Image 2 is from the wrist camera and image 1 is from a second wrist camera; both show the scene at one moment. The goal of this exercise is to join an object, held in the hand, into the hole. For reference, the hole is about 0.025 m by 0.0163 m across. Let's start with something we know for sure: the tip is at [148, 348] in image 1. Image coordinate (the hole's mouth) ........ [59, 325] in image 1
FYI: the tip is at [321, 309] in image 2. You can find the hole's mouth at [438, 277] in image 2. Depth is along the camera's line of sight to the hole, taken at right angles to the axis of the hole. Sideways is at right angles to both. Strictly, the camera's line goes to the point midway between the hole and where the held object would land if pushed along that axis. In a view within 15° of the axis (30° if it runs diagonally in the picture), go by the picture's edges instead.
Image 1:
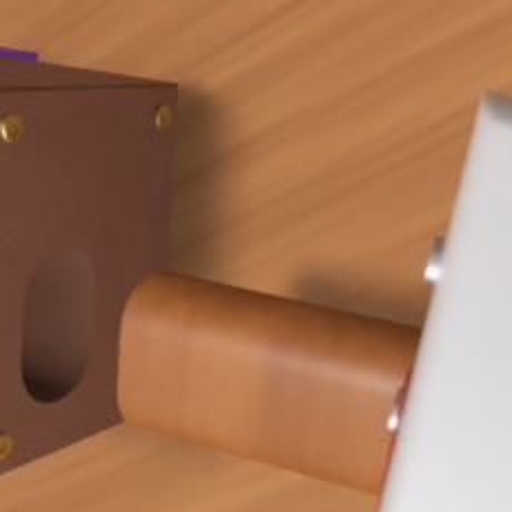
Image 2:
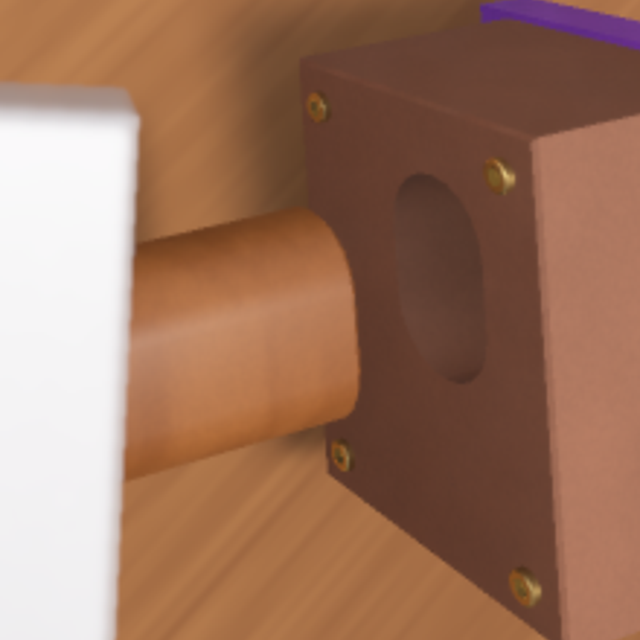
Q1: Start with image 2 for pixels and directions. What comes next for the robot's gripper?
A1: It's lined up and straight, so guide it straight in.
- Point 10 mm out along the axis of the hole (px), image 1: [112, 339]
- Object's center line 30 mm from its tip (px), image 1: [323, 392]
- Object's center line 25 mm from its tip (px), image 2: [129, 360]
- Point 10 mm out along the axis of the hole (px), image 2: [369, 295]
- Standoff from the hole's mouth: 0.0169 m
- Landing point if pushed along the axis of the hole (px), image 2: [440, 278]
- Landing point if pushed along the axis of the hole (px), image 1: [58, 325]
